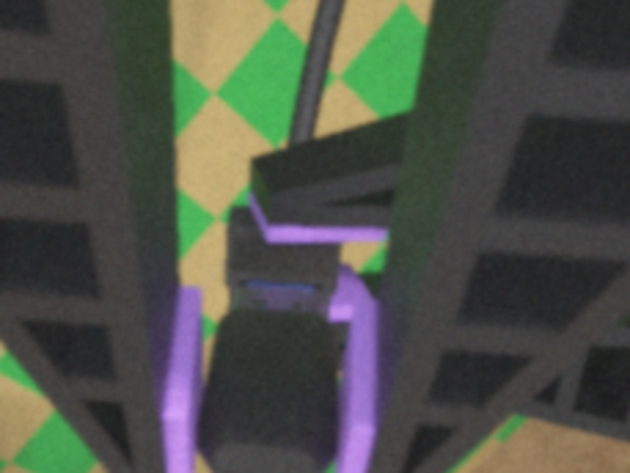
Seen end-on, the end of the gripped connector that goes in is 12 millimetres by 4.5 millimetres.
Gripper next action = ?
It's lined up and straight, so guide it straight in.
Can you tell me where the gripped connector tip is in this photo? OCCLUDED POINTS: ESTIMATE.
(279, 301)
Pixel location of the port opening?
(279, 298)
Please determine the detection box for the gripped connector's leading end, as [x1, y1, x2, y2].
[236, 283, 323, 319]
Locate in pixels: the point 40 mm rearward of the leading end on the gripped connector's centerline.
(265, 452)
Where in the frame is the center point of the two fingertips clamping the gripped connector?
(266, 445)
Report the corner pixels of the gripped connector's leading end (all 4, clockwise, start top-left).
(238, 283), (323, 290), (320, 319), (236, 313)
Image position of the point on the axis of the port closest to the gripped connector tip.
(279, 302)
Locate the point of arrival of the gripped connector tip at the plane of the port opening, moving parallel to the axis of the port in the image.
(279, 298)
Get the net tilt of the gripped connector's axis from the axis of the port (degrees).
0.3°
